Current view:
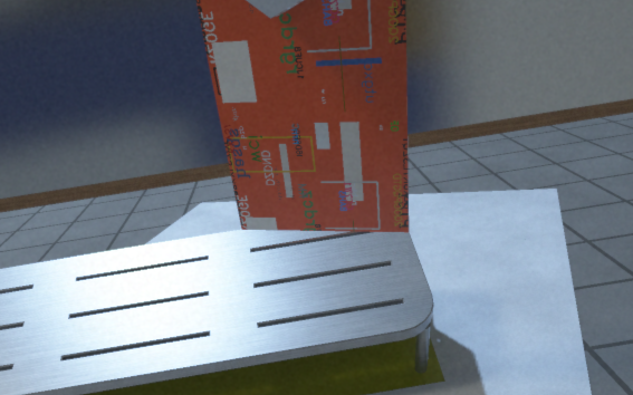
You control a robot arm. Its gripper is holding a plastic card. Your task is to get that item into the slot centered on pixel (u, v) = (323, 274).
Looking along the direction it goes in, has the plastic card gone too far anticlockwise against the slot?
No
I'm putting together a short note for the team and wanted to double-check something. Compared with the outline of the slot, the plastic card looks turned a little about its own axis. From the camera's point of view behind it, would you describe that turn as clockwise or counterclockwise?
Clockwise
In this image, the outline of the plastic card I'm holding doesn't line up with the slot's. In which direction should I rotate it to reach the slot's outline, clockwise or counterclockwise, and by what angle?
Counterclockwise, 18°.
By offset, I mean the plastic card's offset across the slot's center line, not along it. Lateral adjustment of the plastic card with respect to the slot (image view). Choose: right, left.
Left
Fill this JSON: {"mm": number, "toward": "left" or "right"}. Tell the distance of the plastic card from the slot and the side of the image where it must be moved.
{"mm": 1.7, "toward": "left"}
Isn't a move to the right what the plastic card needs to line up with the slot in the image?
No
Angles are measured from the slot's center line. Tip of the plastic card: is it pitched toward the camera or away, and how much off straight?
Toward, 12°
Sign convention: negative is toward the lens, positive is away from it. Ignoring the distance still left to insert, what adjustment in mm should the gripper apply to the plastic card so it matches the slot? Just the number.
21.9
